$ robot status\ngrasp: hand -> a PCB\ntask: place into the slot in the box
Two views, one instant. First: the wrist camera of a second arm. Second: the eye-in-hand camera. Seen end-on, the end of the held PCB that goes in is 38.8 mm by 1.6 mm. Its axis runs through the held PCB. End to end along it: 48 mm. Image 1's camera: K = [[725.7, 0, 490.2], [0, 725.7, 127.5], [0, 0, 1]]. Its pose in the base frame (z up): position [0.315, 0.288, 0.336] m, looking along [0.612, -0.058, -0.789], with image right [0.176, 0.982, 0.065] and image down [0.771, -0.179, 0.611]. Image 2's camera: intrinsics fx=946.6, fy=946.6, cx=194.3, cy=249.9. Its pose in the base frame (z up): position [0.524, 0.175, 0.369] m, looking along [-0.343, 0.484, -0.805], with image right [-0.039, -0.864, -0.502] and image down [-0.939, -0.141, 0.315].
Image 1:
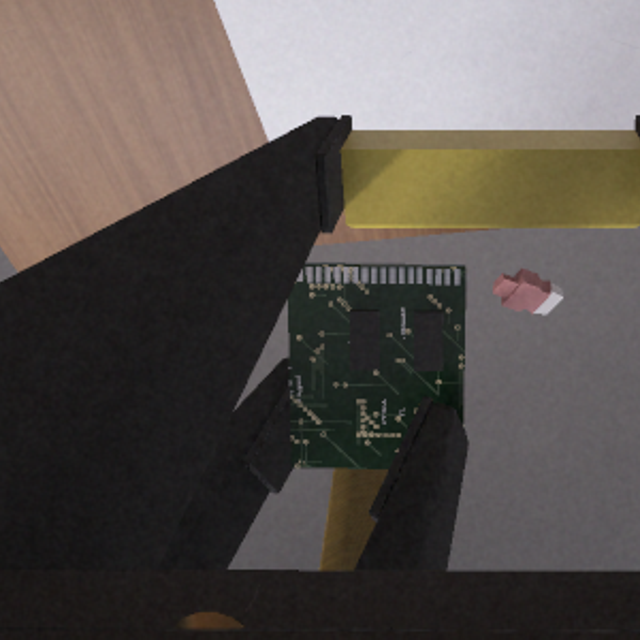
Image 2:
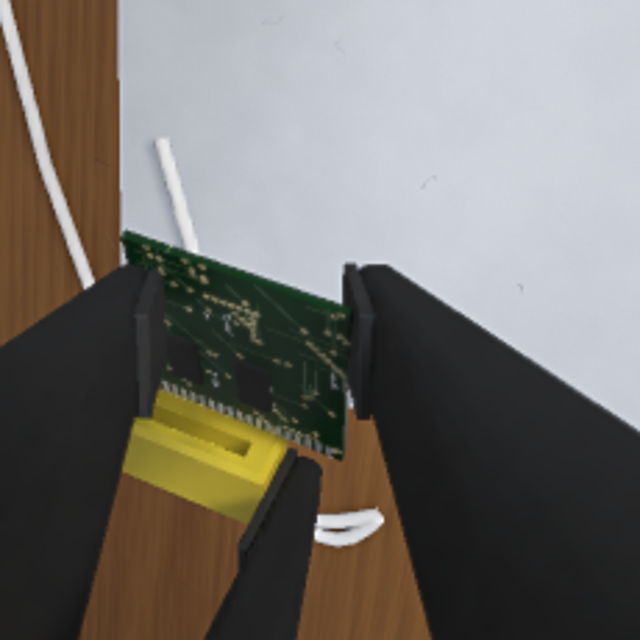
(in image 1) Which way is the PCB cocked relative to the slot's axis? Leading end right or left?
Right
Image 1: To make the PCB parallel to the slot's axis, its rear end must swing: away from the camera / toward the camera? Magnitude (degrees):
Away, 9°
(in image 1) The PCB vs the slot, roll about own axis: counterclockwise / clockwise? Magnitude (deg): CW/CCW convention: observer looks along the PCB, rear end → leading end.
Clockwise, 1°
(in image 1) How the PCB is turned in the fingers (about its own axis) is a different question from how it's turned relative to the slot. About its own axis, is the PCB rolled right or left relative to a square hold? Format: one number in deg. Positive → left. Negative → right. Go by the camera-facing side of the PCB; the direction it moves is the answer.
-25
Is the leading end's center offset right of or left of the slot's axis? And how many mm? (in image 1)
Left, 21 mm
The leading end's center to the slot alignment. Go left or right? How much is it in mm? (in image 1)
Right, 21 mm
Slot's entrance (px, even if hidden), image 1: (472, 219)
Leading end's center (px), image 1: (377, 264)
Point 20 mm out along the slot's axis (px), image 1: (473, 301)
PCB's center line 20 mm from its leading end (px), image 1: (377, 350)
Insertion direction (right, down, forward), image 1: [0.00, -0.95, -0.31]
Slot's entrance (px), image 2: (158, 414)
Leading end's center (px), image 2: (248, 420)
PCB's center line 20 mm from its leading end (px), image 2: (242, 366)
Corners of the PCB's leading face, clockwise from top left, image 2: (162, 381), (345, 455), (341, 462), (159, 387)
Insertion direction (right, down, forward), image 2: [0.04, 0.73, 0.68]
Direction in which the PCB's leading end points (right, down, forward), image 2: [0.10, 0.61, 0.78]
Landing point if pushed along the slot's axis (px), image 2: (249, 452)
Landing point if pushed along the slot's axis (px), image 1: (374, 220)
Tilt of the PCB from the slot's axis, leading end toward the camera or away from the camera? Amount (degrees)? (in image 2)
Away, 9°
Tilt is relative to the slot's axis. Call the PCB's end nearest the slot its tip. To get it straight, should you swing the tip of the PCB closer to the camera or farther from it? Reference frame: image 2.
closer
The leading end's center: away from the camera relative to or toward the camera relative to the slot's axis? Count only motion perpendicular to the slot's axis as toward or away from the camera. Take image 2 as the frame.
Toward
